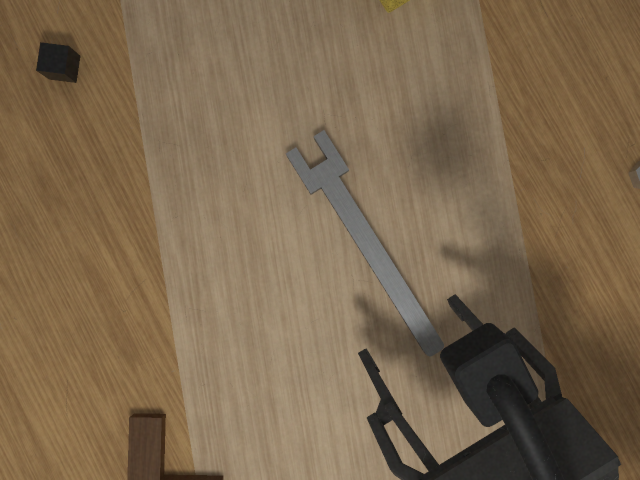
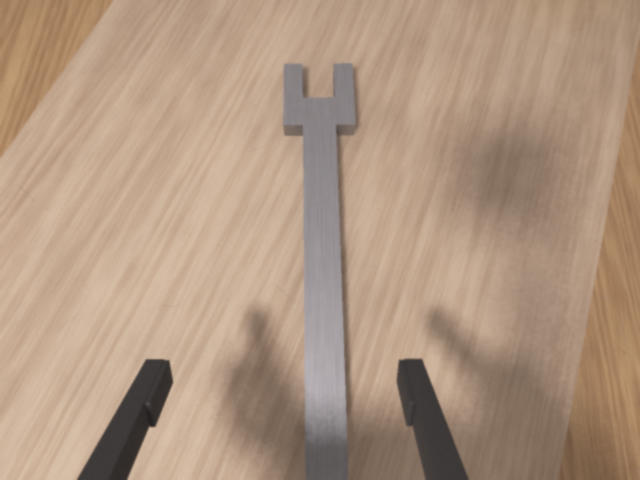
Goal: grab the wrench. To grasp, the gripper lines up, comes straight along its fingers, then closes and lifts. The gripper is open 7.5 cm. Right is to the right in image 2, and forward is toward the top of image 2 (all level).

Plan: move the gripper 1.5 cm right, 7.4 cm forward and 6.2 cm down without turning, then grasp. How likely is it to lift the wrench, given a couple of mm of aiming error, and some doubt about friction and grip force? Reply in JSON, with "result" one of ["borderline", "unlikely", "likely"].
{"result": "unlikely"}

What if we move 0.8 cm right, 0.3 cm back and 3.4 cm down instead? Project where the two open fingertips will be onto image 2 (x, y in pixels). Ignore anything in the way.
(216, 383) and (402, 383)

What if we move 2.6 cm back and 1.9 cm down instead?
(180, 449) and (392, 448)

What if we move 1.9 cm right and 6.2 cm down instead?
(253, 377) and (414, 377)

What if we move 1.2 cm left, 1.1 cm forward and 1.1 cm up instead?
(128, 331) and (364, 331)

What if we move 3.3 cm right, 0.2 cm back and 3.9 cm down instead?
(280, 381) and (460, 380)

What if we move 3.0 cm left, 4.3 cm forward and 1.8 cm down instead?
(121, 262) and (308, 262)

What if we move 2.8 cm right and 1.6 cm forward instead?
(258, 323) and (475, 323)
